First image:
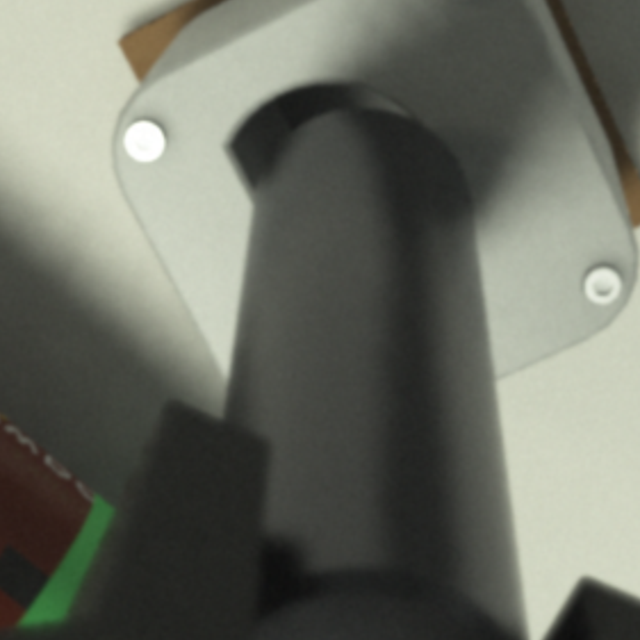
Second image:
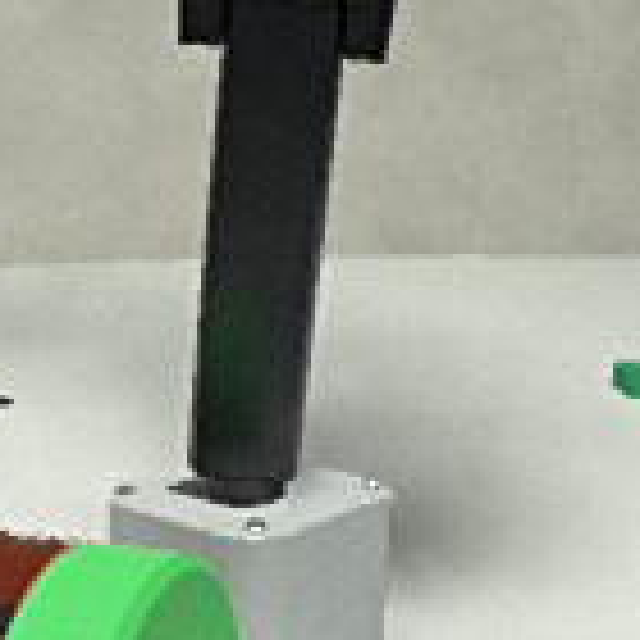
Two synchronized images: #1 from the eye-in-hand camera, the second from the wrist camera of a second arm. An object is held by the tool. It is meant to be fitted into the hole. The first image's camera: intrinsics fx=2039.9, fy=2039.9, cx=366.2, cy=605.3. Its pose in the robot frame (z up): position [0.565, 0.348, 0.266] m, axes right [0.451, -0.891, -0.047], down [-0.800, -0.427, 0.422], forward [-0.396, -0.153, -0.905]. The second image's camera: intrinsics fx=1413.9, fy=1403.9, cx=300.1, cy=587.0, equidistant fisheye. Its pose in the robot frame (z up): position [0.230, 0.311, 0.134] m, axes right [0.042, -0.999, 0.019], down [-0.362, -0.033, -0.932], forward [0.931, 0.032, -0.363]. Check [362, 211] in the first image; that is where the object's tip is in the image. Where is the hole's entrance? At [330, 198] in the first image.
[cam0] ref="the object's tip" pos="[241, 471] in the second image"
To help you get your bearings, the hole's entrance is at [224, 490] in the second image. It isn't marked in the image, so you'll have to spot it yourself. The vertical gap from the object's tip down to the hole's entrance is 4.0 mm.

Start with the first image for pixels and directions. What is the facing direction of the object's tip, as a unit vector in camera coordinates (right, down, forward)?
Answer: [0.00, -0.51, 0.86]

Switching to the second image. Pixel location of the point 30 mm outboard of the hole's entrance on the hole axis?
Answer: [224, 350]

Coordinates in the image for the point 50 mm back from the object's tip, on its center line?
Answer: [264, 237]

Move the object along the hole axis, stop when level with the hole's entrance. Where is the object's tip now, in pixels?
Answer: [241, 489]

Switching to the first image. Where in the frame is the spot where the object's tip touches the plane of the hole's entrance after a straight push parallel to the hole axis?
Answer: [364, 202]

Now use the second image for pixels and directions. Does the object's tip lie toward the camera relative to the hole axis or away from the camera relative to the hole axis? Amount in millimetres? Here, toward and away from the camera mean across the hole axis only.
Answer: Away, 1.0 mm

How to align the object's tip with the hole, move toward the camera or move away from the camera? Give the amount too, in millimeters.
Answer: Toward, 1.0 mm

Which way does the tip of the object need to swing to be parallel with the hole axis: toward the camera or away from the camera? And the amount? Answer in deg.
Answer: Toward, 4°

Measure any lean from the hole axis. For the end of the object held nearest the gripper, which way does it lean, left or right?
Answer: right

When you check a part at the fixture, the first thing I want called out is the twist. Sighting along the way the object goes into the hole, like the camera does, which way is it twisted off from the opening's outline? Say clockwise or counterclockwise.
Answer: counterclockwise

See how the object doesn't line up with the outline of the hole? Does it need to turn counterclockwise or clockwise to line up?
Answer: clockwise

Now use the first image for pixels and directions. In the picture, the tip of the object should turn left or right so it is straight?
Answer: right
